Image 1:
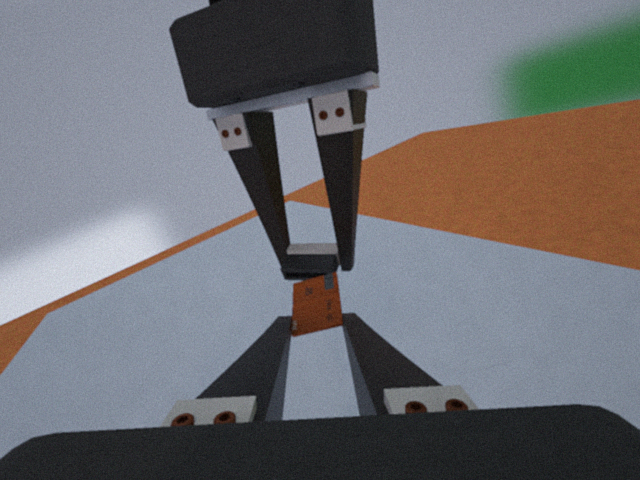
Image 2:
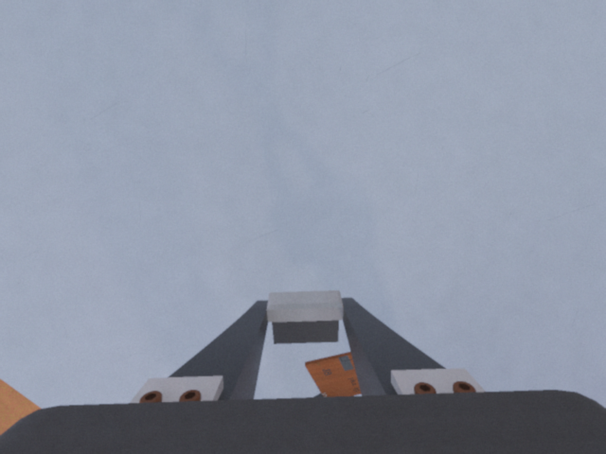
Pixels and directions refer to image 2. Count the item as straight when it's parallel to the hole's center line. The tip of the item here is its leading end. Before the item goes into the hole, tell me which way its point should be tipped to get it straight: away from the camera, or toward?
Away

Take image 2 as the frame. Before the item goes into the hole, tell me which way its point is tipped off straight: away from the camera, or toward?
Toward

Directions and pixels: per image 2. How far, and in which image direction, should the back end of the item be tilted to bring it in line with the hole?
19° to the left

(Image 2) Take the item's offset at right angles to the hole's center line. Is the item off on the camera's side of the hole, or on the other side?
the camera's side

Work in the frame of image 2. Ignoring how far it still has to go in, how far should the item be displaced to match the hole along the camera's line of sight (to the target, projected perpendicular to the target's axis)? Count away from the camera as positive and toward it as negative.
+5.6 mm

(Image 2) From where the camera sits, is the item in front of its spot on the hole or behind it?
in front

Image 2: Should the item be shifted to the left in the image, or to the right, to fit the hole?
It should be shifted to the left.
